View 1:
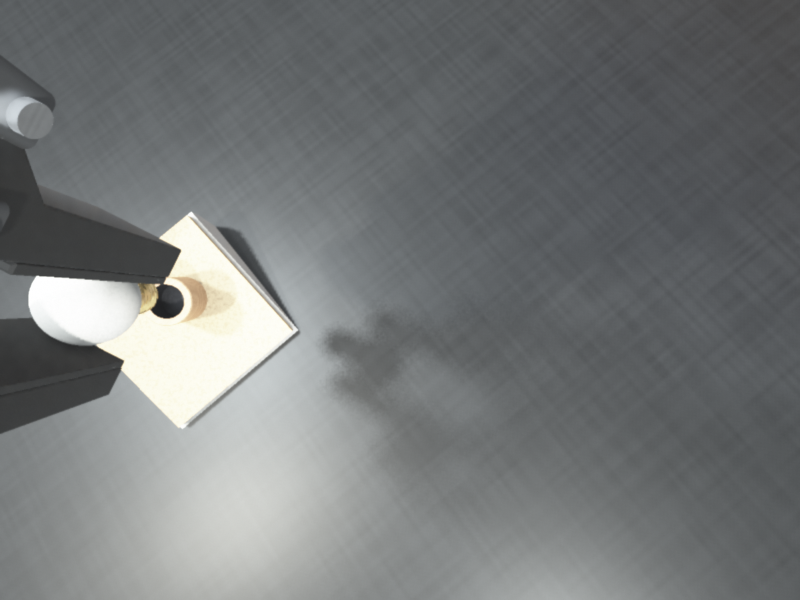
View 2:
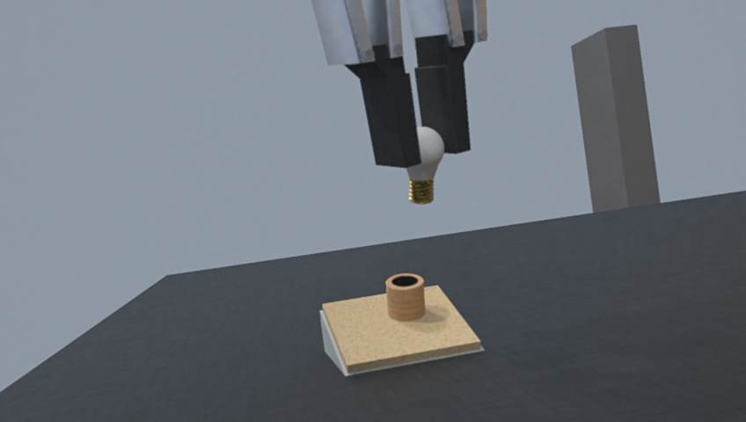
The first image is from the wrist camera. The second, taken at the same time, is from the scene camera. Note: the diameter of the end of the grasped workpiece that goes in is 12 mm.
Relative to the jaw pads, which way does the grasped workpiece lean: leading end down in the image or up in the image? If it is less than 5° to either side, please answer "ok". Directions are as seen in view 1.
ok

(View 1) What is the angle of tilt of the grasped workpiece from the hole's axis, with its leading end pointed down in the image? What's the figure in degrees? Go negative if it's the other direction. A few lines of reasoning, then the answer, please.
Leading end at (136, 294)
30 mm back along its center line: (76, 301)
If it were straight, that would be at (67, 300)
The difference has a component of 2.4 px down in the image
At about 4.63 px/mm, that's 2.4 / 4.63 = 0.5 mm
Its rear end leans asin(0.5 / 30) = 1° that way, so its leading end points up in the image
Final answer: -1

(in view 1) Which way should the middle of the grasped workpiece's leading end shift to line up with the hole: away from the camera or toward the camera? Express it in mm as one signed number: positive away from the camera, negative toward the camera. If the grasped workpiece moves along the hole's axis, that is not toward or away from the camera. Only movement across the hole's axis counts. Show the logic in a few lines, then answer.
View 1: leading end at (136, 294), hole at (166, 301)
View 2: leading end at (421, 200), hole at (404, 281)
Let g be the gap along the axis, d the offset away from view 1's camera, and s the offset downward in view 1
s ≈ -3.6 mm
In view 1 it looks 7.0 mm out along the axis: 0.38 g + 0.92 d + 0.02 s = 7.0
In view 2 it looks 37.6 mm out along the axis: 0.91 g + 0.14 d - 0.4 s = 37.6
Solving: g = 41.2 mm, d = -9.3 mm
Final answer: 9.3

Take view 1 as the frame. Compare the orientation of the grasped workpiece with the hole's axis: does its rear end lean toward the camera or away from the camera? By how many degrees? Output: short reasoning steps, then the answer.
If it were straight, the grasped workpiece would be seen about 25° from end-on
It's seen about 22° from end-on
Its rear end leans 25 - 22 = 3° toward the camera, so its leading end points away from the camera
Final answer: toward, 3°

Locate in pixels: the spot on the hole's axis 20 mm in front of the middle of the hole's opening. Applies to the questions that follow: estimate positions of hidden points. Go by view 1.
(140, 305)

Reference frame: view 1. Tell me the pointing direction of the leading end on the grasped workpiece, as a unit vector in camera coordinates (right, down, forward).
[-0.18, -0.07, 0.98]

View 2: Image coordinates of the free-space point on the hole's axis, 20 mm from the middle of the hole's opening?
(402, 243)

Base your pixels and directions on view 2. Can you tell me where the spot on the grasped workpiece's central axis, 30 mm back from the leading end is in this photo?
(421, 139)

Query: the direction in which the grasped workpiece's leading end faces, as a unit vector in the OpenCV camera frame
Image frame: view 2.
[0.01, 0.93, 0.37]

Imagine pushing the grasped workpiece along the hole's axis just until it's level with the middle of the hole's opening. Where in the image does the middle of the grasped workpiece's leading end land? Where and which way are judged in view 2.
(425, 279)

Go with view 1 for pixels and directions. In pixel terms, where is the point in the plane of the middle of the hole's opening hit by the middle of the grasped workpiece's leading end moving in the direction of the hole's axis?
(190, 289)
